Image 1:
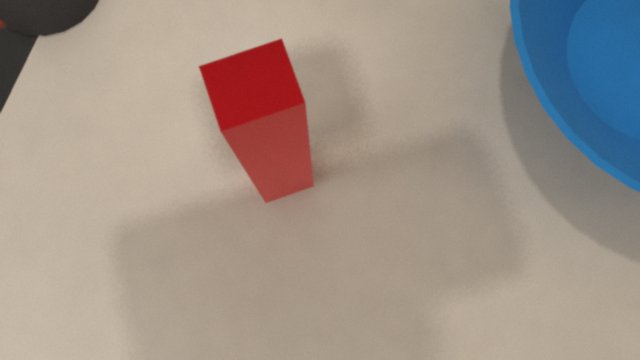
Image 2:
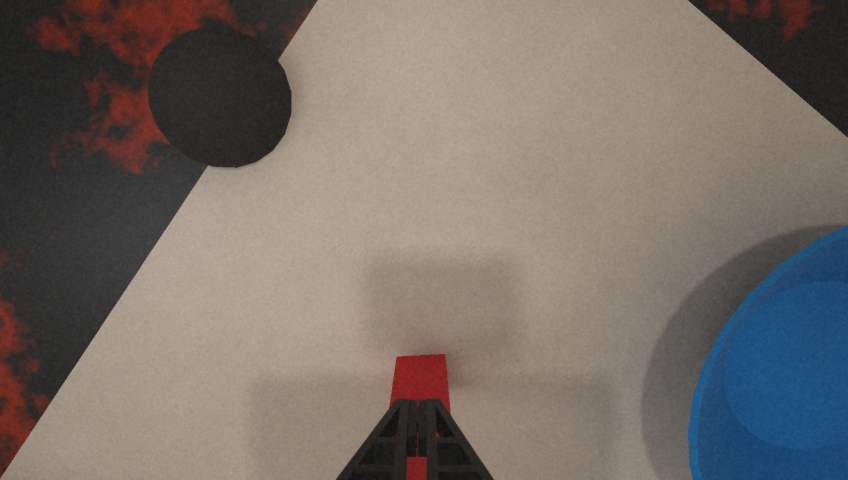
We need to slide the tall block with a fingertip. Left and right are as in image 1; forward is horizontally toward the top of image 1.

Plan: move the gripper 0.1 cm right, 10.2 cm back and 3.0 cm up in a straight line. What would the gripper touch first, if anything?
The tall block
